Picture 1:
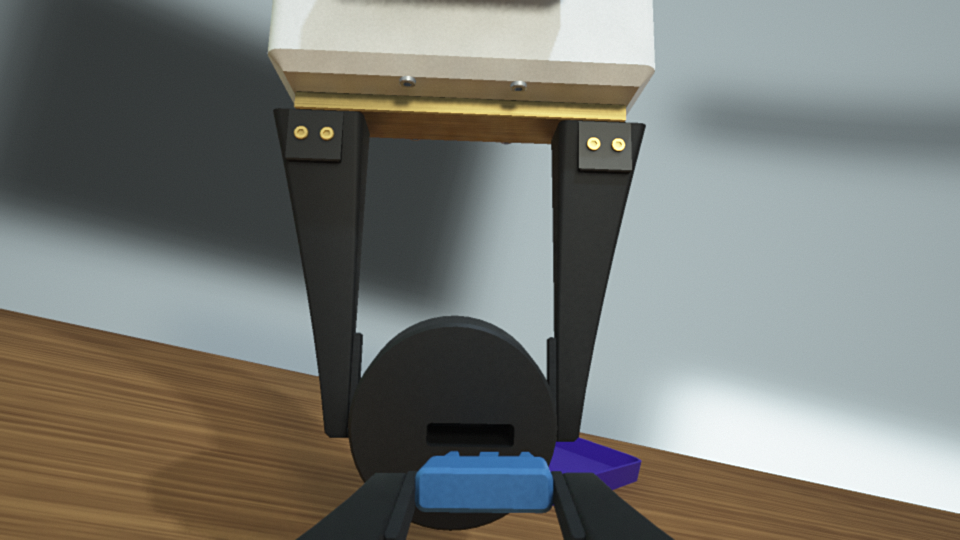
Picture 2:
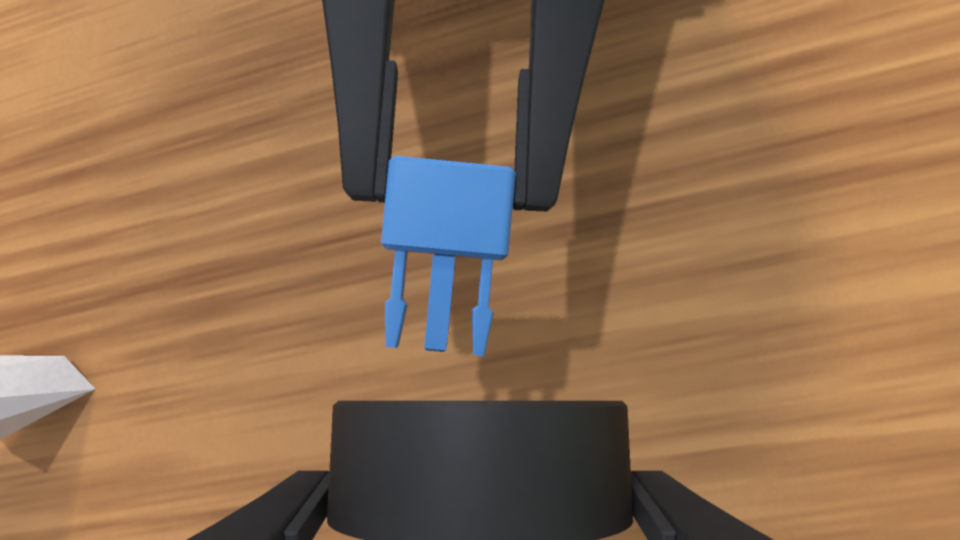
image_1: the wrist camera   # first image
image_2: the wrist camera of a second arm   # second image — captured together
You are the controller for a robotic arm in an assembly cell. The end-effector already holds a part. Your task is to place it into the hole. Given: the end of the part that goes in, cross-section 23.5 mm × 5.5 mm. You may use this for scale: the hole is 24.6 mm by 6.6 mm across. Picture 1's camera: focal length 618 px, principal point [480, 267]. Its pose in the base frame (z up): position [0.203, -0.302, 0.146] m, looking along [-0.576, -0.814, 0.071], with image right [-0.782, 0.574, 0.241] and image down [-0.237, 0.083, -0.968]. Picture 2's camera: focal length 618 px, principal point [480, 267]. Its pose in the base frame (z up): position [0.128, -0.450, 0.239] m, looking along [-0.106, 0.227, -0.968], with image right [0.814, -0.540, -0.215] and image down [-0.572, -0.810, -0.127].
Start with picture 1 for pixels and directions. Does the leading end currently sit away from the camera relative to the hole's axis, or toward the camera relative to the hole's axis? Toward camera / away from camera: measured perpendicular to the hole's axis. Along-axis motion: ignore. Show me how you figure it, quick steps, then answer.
Picture 1: leading end at [489, 462], hole at [470, 435]
Picture 2: leading end at [435, 350], hole at [457, 400]
Let g be the gap along the axis, d the offset away from picture 1's camera, and s the offset to the right in picture 1
s ≈ 4.2 mm
In picture 1 it looks 7.4 mm out along the axis: 0.28 g + 0.96 d - 0.04 s = 7.4
In picture 2 it looks 10.8 mm out along the axis: 1.0 g = 10.8
Solving: g = 10.8 mm, d = 4.7 mm
Answer: Away

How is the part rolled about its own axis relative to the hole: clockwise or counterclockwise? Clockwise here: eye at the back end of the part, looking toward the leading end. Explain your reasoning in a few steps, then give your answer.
Across its leading end, its midline runs from [449, 462] to [530, 462]
Matched to the hole, that would run from [449, 460] to [530, 464]
So it's rolled about 2° counterclockwise
Answer: Counterclockwise

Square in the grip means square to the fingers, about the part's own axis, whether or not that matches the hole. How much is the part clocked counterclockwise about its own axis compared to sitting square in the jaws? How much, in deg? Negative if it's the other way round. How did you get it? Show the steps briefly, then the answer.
Across its leading end, its midline runs from [449, 462] to [530, 462]
Square in the fingers, that would run from [449, 462] to [530, 462]
So it's rolled about 0°
Answer: 0

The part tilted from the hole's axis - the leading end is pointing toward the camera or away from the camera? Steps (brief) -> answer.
If it were straight, the part would be seen about 19° from end-on
It's seen about 8° from end-on
Its back end leans 19 - 8 = 11° toward the camera, so its leading end points away from the camera
Answer: Away

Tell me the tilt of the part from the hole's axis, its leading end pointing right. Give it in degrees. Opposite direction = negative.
3

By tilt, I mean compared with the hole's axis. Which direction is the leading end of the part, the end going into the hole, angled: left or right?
right
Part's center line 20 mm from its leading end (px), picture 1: [487, 474]
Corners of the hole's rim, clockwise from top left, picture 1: [426, 422], [514, 424], [513, 447], [425, 446]
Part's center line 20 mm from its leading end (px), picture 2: [444, 258]
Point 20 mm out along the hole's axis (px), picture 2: [457, 305]
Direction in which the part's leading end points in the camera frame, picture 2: [-0.09, 1.00, -0.02]
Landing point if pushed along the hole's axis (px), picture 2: [434, 400]
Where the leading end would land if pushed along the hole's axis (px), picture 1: [487, 449]

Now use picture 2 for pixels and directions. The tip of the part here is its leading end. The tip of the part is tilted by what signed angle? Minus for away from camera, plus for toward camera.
-11°
